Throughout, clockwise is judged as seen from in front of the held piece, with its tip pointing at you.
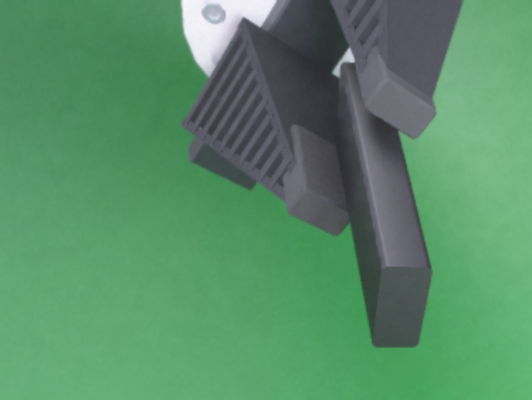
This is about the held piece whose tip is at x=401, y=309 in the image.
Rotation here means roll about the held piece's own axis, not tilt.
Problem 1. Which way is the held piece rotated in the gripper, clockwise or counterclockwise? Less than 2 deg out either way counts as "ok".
counterclockwise
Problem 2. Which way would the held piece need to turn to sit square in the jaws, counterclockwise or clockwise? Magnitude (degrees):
29 deg clockwise
